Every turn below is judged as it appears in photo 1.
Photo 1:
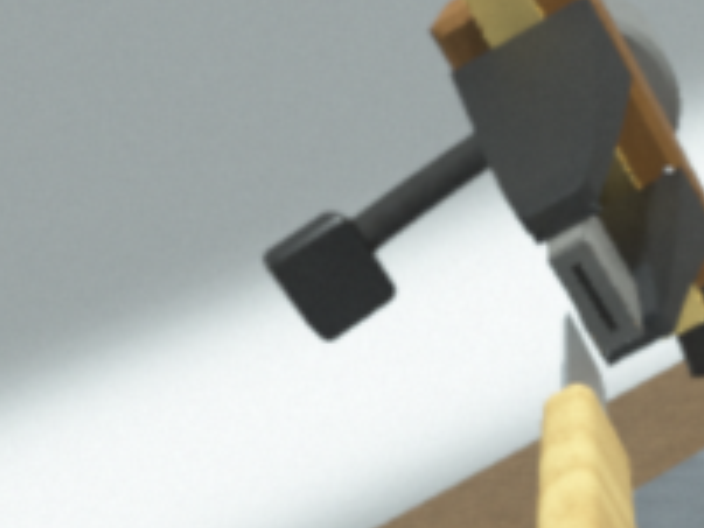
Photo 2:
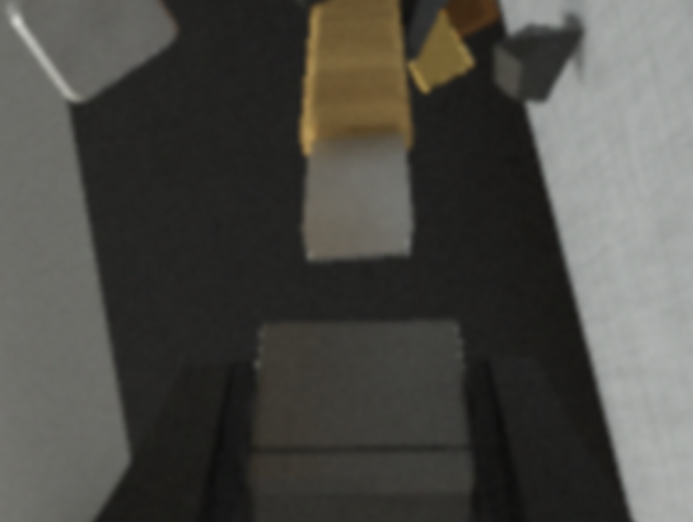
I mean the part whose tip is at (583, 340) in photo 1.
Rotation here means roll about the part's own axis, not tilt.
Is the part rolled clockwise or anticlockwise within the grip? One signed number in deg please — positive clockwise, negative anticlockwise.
-24.5
